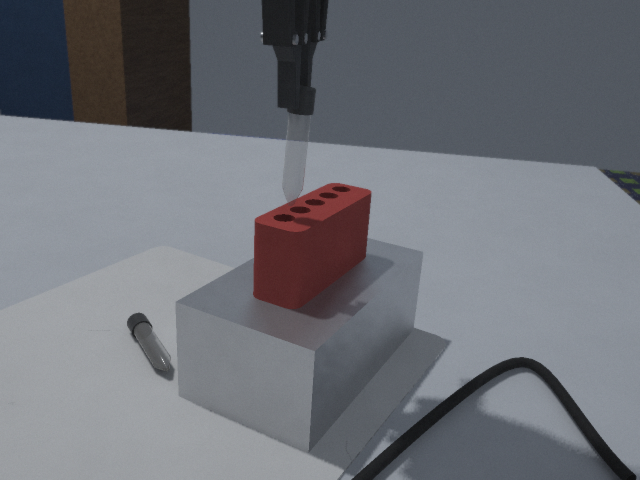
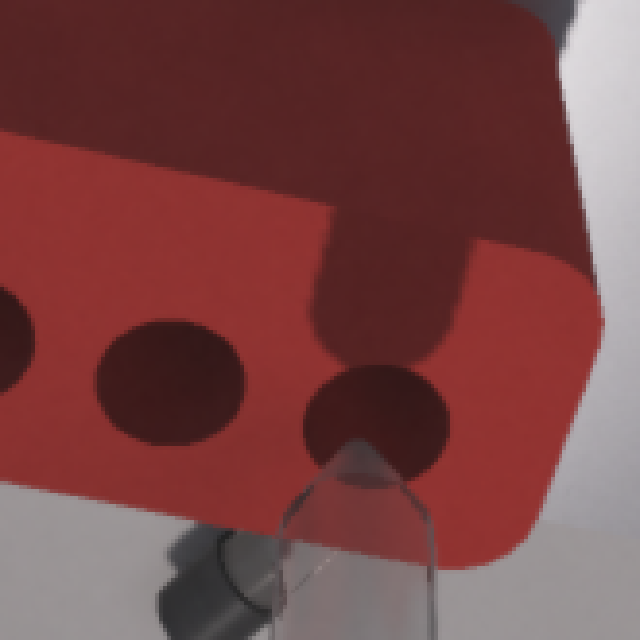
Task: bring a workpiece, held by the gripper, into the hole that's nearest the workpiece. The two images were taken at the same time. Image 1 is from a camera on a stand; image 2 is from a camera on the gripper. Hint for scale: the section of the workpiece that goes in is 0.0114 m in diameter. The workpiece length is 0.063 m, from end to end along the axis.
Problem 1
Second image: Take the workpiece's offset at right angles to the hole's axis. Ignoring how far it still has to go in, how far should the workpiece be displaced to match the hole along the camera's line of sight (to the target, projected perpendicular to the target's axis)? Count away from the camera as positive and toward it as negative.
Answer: +2.9 mm

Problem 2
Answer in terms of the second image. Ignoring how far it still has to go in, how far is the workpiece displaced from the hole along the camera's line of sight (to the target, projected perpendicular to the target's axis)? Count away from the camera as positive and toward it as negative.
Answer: -2.9 mm

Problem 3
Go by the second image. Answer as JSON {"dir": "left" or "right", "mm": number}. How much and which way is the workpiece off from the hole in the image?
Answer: {"dir": "left", "mm": 1.5}

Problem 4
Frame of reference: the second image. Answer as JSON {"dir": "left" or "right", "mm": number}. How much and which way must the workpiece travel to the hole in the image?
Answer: {"dir": "right", "mm": 1.5}

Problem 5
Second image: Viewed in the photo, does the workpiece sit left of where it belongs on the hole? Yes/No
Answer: Yes

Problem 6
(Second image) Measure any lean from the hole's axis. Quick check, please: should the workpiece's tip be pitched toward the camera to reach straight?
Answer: Yes
